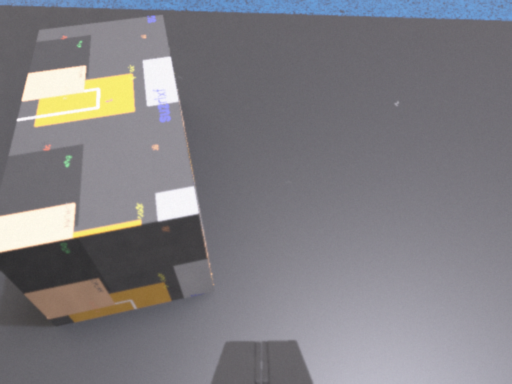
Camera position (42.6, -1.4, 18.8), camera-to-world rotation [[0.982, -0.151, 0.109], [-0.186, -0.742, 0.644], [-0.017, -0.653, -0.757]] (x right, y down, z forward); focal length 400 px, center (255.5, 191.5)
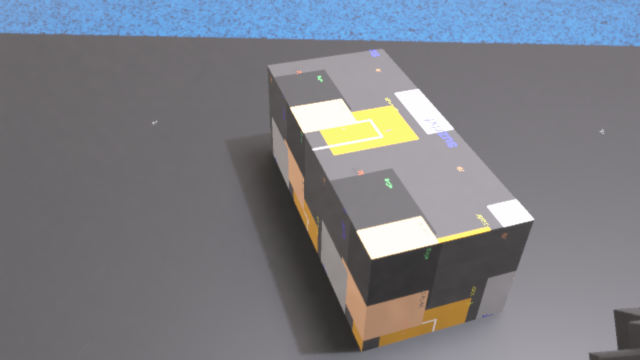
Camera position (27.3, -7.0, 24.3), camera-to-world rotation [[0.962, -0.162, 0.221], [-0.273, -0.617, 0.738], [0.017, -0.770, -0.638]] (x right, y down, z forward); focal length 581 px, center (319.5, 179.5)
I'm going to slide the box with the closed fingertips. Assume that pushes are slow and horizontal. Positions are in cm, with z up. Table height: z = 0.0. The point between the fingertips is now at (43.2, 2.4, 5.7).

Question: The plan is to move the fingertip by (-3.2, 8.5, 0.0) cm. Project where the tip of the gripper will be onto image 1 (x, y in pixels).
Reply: (152, 189)

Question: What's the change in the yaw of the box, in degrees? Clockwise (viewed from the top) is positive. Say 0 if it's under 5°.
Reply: 0

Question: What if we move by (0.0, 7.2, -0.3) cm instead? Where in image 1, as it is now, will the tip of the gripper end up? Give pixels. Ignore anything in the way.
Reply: (229, 204)

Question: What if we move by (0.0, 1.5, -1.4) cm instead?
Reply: (253, 342)
